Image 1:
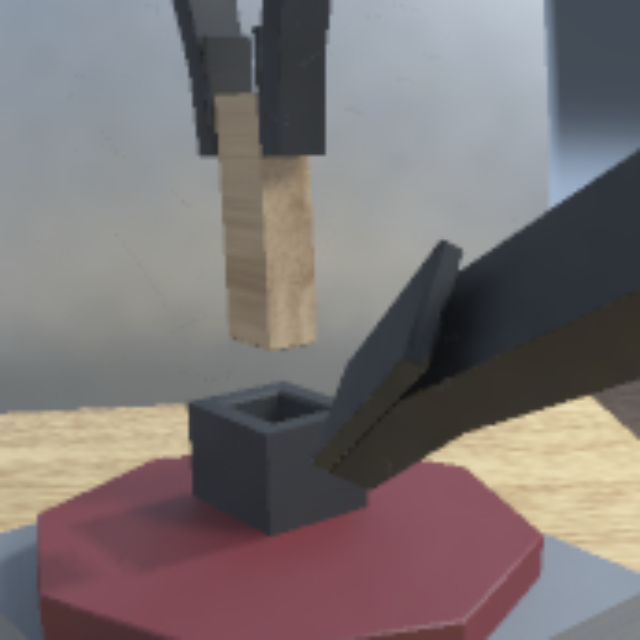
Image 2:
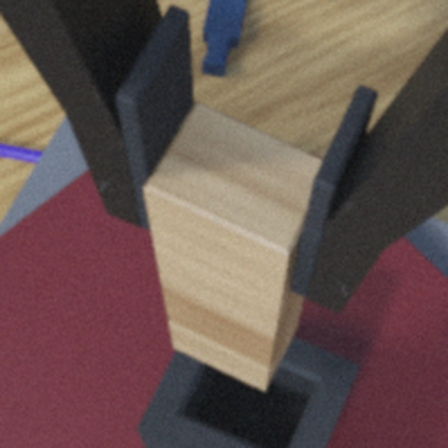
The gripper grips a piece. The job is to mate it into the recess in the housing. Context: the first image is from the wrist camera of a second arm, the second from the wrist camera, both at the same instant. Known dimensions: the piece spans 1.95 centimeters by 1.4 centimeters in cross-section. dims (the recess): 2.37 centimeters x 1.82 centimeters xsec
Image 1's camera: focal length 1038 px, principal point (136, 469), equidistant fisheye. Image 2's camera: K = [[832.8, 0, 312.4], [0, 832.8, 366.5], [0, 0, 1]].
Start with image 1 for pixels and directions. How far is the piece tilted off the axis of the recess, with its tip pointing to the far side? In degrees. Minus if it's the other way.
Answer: 0
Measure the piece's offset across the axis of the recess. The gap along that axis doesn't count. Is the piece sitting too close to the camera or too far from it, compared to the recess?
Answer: Too close
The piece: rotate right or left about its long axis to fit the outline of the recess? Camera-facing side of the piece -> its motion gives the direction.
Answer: right
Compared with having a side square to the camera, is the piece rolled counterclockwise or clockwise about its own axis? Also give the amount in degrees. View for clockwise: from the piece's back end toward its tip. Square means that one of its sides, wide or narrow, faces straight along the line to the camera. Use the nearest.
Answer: counterclockwise, 32°
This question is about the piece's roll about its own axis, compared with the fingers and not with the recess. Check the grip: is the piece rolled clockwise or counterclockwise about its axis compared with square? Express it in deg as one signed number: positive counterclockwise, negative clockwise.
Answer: -2
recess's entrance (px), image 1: (275, 405)
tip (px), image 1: (272, 341)
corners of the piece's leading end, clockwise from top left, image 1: (232, 339), (273, 331), (313, 343), (270, 351)
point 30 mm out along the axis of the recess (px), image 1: (270, 294)
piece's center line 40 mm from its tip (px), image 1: (264, 184)
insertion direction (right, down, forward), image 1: [0.08, 0.94, 0.33]
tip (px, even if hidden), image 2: (235, 339)
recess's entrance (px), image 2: (251, 396)
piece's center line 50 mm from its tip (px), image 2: (239, 222)
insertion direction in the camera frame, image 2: [-0.11, 0.29, 0.95]
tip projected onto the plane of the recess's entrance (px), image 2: (233, 367)
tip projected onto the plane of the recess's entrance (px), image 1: (275, 413)
